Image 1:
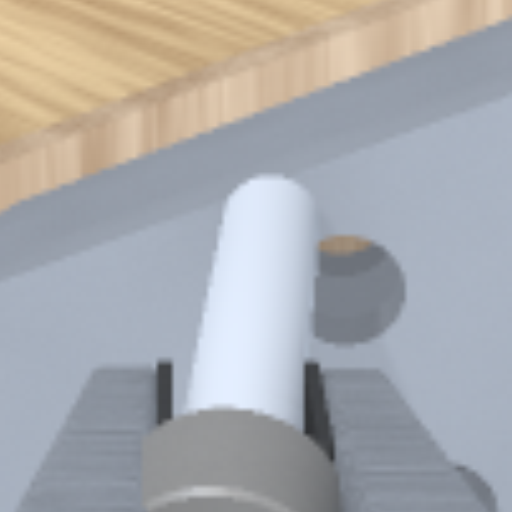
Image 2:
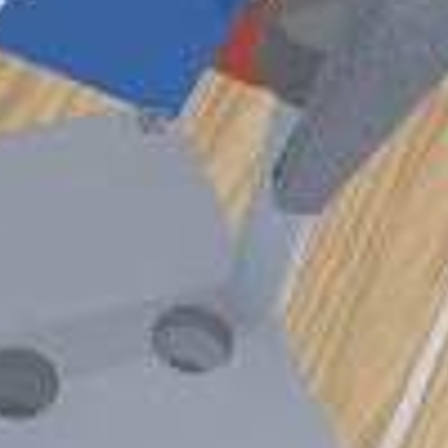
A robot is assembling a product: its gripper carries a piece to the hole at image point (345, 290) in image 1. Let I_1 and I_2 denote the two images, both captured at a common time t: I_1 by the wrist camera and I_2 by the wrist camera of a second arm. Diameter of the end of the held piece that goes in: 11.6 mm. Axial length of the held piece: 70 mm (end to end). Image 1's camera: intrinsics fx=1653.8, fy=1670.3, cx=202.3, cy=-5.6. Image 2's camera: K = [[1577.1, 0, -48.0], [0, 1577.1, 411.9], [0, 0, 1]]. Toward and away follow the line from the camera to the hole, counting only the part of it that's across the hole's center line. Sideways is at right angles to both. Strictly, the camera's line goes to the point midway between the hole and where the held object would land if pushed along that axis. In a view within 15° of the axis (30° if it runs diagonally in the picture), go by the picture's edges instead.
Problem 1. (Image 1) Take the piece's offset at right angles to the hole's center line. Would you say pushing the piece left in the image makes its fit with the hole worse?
Yes

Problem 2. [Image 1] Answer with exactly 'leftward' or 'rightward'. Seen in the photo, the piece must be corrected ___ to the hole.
rightward

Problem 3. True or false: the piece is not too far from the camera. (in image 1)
True

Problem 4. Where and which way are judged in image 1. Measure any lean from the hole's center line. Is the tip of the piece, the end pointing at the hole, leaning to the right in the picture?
Yes

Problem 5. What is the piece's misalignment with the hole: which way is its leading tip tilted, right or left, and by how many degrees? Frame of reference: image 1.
Right, 3 degrees
